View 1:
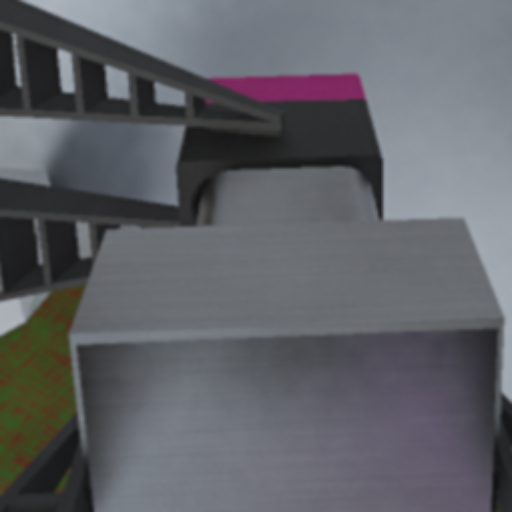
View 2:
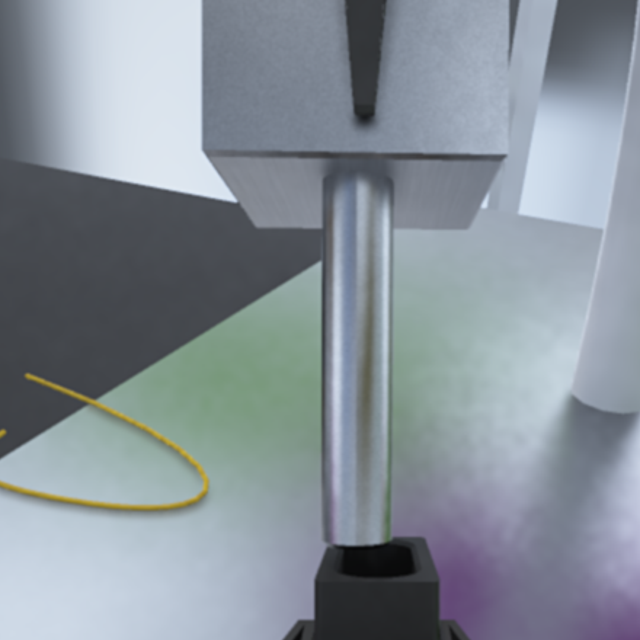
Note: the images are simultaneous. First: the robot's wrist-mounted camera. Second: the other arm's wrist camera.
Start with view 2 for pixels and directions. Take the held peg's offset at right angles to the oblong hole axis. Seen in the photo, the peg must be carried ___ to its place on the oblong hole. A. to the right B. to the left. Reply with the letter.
A
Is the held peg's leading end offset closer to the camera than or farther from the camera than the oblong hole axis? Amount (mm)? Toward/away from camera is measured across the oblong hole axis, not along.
1.6 mm farther
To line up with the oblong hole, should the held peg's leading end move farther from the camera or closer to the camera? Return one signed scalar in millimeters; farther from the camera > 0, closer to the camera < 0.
-1.6
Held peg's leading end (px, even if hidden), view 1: (287, 195)
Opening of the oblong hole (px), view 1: (281, 204)
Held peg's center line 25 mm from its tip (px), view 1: (288, 241)
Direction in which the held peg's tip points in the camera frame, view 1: [-0.04, -0.32, 0.95]
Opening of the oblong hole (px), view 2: (377, 555)
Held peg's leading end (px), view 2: (358, 533)
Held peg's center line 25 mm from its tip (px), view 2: (358, 425)
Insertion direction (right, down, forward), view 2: [-0.01, 1.00, 0.01]
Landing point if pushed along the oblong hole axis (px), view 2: (358, 554)
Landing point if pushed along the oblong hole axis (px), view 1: (286, 187)
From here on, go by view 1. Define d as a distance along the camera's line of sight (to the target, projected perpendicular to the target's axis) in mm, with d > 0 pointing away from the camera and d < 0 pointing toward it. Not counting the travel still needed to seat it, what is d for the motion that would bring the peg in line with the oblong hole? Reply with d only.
4.5
